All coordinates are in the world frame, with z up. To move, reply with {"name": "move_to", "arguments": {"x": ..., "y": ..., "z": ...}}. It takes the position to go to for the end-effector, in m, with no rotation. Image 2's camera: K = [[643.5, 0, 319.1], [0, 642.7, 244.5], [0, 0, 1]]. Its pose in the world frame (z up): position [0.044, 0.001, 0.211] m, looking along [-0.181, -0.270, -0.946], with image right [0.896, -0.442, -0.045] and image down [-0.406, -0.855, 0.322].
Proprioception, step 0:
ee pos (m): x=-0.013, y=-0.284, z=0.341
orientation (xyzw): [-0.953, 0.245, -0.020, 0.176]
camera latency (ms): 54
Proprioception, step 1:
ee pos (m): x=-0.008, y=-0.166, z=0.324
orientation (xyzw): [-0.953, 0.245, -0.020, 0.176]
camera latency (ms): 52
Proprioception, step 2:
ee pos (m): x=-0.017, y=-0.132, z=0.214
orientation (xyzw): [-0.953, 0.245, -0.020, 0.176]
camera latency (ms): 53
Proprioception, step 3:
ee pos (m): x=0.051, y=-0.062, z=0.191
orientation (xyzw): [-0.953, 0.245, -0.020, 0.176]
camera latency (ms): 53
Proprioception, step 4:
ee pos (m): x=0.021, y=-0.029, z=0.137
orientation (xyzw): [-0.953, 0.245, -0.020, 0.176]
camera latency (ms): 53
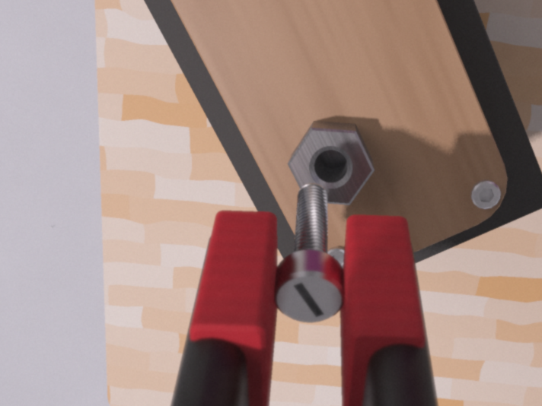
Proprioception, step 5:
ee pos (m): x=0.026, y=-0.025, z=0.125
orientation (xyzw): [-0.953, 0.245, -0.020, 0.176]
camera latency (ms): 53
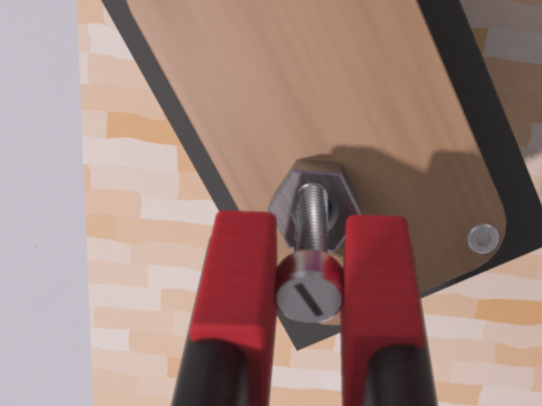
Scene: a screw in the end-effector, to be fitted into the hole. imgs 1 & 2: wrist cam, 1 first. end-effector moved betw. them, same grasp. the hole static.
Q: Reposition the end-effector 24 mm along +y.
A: {"name": "move_to", "arguments": {"x": 0.026, "y": -0.001, "z": 0.125}}
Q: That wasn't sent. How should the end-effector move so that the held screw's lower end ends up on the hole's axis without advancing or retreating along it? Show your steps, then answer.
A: Now at x=0.026, y=-0.025, z=0.125
Move by x=-0.001, y=-0.003, z=0.000
x: 0.026 - 0.001 = 0.025
y: -0.025 - 0.003 = -0.028
z: 0.125 + 0.000 = 0.125
So: {"name": "move_to", "arguments": {"x": 0.025, "y": -0.028, "z": 0.125}}
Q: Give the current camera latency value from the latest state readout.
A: 53 ms
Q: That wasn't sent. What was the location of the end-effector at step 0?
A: x=-0.013, y=-0.284, z=0.341
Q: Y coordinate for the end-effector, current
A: -0.025 m
